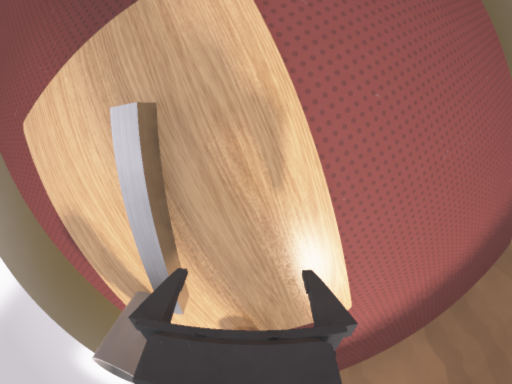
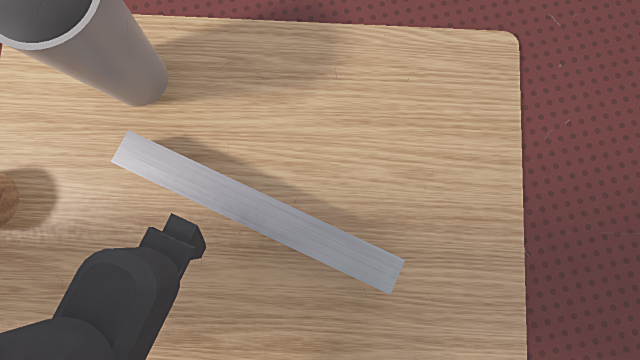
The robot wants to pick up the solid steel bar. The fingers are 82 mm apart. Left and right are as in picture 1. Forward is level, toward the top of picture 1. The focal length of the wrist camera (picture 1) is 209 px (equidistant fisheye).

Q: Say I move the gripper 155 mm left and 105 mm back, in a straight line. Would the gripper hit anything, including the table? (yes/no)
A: yes

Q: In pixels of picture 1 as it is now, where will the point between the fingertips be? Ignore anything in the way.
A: (118, 320)

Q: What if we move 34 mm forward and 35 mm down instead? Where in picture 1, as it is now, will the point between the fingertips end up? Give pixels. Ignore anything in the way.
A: (245, 208)

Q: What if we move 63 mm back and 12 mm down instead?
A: (246, 311)

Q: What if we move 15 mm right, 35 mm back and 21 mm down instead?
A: (263, 285)

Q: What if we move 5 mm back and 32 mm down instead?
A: (246, 251)

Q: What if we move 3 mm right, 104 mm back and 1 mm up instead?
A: (250, 341)

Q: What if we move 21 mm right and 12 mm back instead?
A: (273, 284)

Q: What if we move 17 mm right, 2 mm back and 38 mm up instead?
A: (269, 318)
